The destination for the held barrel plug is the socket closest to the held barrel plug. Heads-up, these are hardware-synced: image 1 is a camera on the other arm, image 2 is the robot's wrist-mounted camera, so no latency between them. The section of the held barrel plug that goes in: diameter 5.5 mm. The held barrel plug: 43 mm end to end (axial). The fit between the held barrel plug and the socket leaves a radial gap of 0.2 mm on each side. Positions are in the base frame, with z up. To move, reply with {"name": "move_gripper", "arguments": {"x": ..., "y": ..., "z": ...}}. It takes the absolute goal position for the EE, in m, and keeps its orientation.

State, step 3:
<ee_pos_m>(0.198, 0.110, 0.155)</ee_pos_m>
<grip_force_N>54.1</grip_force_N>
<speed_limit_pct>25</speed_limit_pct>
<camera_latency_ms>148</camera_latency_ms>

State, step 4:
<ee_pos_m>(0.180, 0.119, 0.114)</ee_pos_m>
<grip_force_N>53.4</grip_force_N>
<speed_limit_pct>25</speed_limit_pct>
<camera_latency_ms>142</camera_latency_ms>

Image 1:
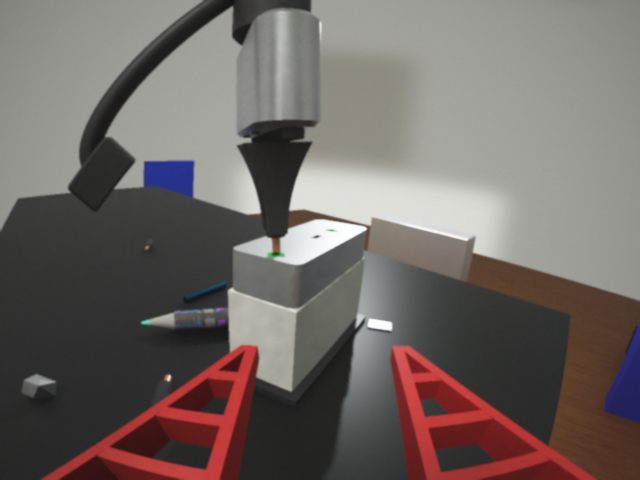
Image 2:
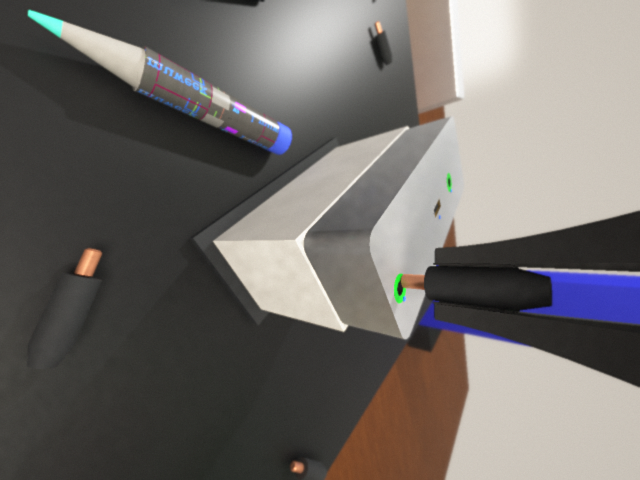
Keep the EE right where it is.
{"name": "move_gripper", "arguments": {"x": 0.180, "y": 0.119, "z": 0.114}}

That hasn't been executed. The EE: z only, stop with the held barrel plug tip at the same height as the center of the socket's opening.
{"name": "move_gripper", "arguments": {"x": 0.180, "y": 0.119, "z": 0.114}}
